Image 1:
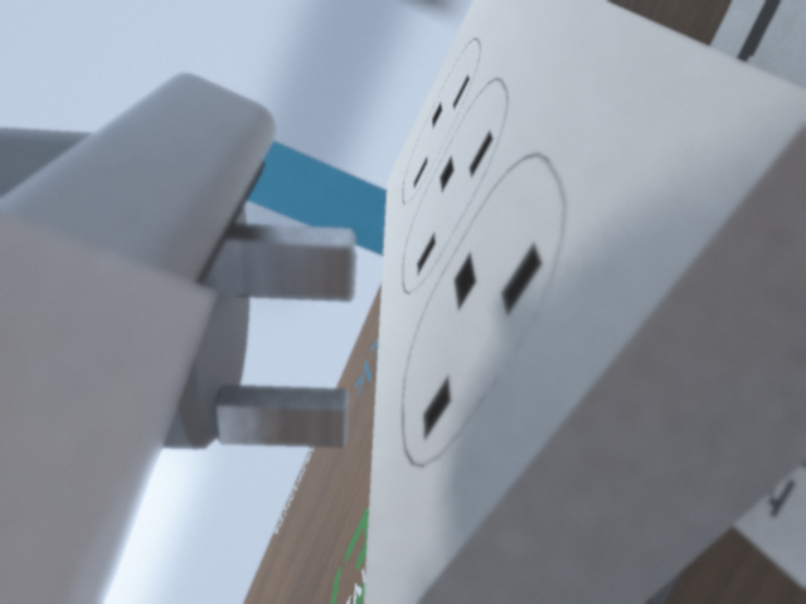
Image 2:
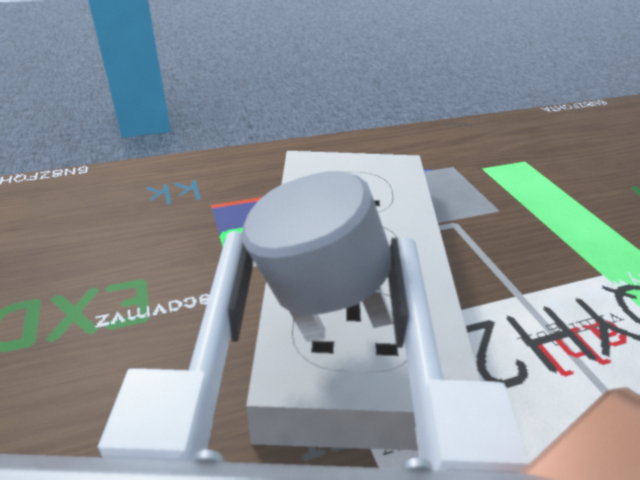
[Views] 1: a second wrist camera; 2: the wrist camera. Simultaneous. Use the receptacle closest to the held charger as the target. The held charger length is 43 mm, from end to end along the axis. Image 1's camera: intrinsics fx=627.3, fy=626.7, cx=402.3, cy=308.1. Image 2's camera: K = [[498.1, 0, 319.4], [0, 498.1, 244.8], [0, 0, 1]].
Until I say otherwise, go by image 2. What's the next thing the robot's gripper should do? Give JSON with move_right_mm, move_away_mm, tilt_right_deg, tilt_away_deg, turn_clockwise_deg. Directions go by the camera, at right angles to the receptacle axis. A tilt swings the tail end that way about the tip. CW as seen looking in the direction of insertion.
{"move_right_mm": 2.5, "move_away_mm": 5.5, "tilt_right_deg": 21, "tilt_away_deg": 4, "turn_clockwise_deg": 0}
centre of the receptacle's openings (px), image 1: [469, 307]
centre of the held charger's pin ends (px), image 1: [353, 303]
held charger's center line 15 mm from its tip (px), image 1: [235, 298]
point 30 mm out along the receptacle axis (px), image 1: [262, 223]
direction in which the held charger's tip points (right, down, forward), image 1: [1.00, 0.04, 0.06]
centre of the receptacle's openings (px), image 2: [353, 327]
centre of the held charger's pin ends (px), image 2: [348, 307]
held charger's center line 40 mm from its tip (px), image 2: [306, 215]
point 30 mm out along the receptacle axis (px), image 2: [360, 264]
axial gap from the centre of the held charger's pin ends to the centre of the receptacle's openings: 16 mm
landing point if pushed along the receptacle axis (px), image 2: [345, 338]
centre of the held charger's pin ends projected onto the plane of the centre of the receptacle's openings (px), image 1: [461, 345]
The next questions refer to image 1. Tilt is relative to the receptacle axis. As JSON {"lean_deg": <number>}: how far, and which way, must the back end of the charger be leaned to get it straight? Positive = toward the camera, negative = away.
{"lean_deg": 9}
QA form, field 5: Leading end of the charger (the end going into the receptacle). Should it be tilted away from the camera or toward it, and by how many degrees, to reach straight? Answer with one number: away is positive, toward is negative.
9°
